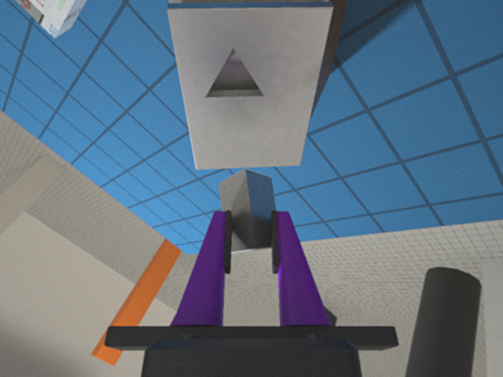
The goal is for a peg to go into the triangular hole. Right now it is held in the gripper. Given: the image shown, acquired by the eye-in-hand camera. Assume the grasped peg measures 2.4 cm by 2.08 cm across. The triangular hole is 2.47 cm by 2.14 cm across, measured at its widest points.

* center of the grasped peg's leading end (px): (245, 176)
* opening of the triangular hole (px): (234, 81)
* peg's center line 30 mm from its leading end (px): (254, 246)
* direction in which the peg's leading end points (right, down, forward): [-0.13, -0.97, 0.20]
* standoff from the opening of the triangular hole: 0.024 m
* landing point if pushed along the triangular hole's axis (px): (242, 137)
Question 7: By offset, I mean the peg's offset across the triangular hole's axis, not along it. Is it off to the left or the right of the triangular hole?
right
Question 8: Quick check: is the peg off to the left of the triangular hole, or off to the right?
It's off to the right.
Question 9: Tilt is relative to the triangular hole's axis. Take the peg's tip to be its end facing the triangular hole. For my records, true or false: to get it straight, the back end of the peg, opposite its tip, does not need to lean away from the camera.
True
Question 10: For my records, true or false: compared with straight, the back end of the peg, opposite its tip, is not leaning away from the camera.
False
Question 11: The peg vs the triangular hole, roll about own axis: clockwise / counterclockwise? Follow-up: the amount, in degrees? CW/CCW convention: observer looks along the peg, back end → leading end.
counterclockwise, 2.4°
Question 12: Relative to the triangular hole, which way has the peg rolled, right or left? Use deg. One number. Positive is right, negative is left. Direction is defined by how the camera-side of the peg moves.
-2.4
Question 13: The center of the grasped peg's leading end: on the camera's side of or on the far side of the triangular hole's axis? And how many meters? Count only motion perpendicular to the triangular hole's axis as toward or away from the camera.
far side, 0.030 m
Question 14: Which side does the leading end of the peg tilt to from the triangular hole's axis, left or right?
left
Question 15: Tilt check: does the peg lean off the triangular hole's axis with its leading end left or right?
left
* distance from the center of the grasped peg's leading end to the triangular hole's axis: 0.030 m
